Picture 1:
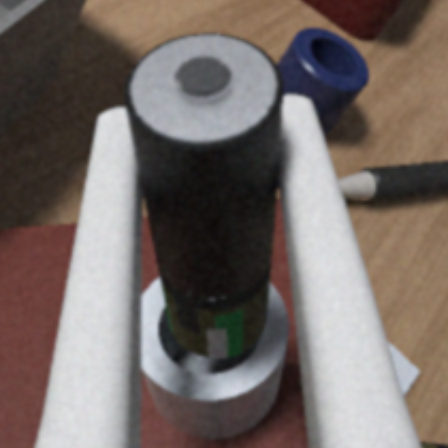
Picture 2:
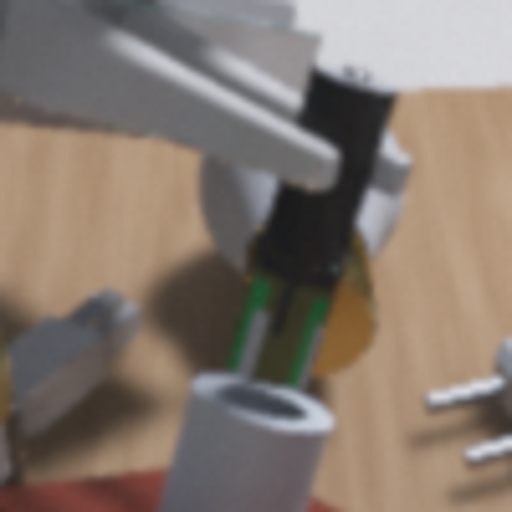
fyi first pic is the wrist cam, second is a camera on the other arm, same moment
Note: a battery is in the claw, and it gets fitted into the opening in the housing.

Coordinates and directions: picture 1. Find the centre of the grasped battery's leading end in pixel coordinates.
(217, 315)
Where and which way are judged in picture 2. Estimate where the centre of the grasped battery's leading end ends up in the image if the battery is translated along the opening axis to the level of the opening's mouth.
(257, 402)
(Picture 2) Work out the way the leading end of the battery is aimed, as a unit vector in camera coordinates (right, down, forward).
[-0.29, 0.91, 0.31]
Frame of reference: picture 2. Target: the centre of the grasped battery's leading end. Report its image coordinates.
(265, 375)
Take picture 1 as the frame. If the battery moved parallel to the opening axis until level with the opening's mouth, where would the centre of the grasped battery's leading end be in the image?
(218, 327)
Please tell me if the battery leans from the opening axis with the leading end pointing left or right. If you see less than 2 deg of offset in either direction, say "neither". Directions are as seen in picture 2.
neither
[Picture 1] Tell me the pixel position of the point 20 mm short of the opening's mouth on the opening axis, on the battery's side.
(204, 270)
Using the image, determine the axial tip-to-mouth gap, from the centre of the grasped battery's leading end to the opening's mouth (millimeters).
4.8
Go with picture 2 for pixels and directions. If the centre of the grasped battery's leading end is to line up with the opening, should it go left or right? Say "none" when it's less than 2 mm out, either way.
none
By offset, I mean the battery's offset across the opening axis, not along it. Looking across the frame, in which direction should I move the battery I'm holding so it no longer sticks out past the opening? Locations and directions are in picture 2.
To the right.
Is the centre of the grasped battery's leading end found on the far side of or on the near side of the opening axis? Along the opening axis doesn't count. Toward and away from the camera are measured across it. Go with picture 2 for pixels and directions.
near side
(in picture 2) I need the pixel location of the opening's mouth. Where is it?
(263, 402)
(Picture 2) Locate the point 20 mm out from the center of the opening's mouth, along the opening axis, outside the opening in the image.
(296, 287)
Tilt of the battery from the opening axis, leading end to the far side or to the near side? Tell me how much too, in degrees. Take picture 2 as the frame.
1 deg to the far side
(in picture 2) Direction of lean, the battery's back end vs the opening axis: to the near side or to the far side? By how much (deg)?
1 deg to the near side
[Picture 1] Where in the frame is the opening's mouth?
(209, 327)
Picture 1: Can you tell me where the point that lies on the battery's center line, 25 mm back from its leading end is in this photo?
(212, 230)
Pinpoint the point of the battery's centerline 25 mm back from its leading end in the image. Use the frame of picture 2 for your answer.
(309, 229)
